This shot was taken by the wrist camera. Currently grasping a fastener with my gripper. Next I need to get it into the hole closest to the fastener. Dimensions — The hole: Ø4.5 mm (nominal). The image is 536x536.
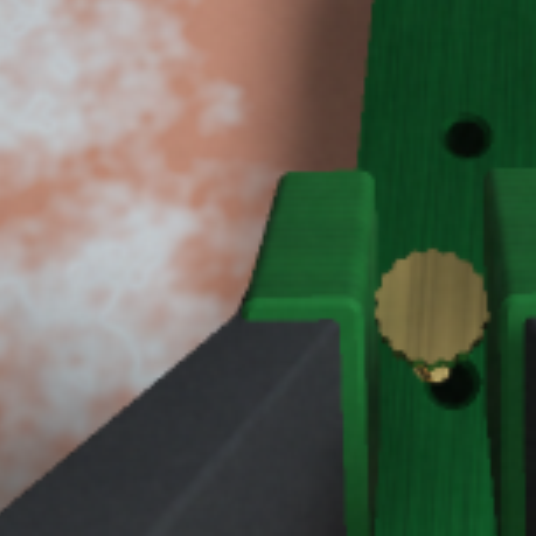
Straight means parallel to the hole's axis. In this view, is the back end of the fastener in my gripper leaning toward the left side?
Yes

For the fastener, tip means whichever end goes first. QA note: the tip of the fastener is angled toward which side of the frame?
Right

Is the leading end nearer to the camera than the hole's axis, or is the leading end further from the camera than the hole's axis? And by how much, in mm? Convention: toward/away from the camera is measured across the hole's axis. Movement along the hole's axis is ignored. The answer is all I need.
2.1 mm nearer

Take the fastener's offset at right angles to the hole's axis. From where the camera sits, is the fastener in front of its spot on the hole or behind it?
in front

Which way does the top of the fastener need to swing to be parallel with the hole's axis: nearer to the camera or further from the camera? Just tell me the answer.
Further

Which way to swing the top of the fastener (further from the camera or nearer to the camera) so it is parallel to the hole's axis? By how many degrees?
8° further

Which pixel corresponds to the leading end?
(432, 362)

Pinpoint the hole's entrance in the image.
(452, 381)

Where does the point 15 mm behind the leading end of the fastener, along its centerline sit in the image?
(432, 326)

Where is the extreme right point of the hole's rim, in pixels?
(473, 386)

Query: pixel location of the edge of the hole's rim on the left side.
(430, 376)

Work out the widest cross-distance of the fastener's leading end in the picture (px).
42

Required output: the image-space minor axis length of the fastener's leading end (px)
41

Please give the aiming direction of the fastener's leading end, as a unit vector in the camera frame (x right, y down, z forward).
[0.02, 0.41, 0.91]

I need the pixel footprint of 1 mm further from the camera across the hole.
9.5

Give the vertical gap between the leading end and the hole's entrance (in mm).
10.3

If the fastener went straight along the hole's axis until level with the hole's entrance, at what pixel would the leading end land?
(426, 397)

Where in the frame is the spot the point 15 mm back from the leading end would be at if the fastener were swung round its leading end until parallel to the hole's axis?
(443, 304)
